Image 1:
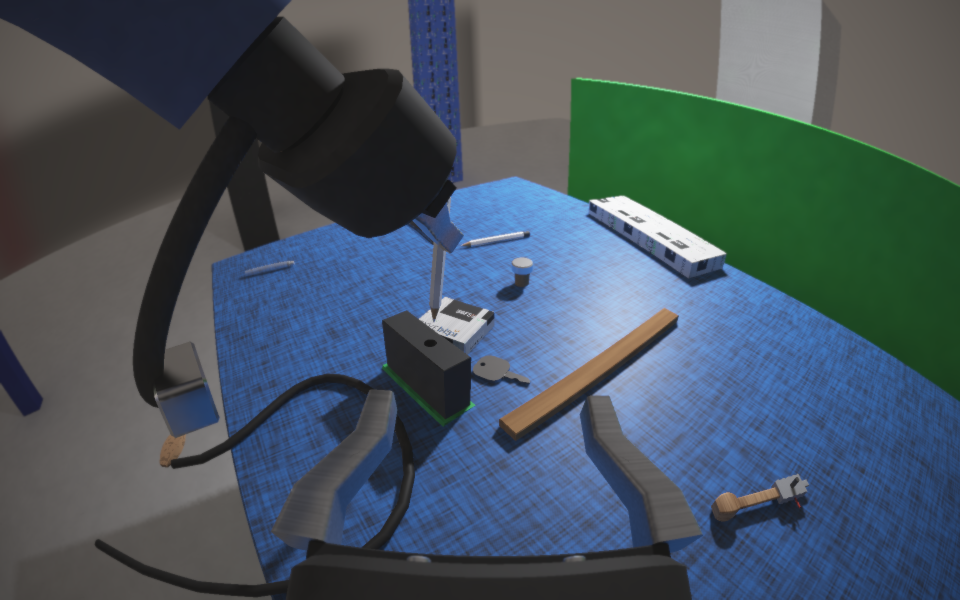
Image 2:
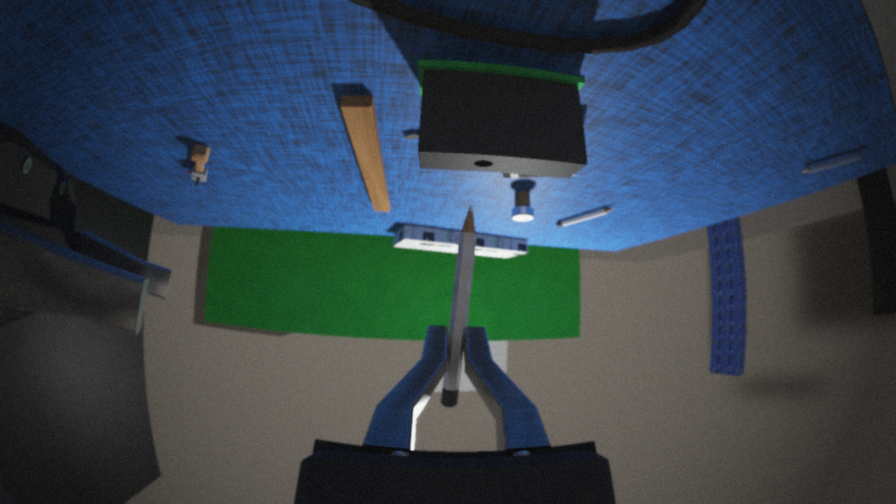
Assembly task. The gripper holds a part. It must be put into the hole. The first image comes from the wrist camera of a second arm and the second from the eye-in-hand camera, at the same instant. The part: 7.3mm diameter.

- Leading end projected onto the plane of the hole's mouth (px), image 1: (434, 346)
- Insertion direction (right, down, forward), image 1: [-0.03, 0.87, 0.50]
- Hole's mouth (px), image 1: (430, 343)
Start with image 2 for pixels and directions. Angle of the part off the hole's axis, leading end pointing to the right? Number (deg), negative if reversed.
5
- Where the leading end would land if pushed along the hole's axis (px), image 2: (471, 162)
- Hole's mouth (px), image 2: (483, 163)
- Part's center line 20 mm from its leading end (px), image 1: (436, 293)
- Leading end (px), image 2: (471, 204)
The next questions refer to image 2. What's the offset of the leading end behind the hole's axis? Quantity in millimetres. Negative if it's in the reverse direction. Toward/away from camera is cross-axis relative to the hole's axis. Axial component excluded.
-0.7
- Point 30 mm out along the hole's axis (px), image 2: (482, 232)
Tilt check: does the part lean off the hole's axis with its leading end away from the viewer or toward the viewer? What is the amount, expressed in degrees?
Toward, 3°
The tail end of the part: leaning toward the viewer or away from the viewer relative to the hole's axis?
Away
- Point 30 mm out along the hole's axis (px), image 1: (428, 302)
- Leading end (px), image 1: (433, 322)
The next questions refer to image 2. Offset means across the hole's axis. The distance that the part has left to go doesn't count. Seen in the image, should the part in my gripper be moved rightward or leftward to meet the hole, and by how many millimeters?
Rightward, 4.9 mm
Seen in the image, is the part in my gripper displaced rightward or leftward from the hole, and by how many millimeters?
Leftward, 4.9 mm
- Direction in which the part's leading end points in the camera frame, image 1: [-0.12, 0.85, 0.51]
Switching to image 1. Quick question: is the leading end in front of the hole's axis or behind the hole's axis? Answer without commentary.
In front
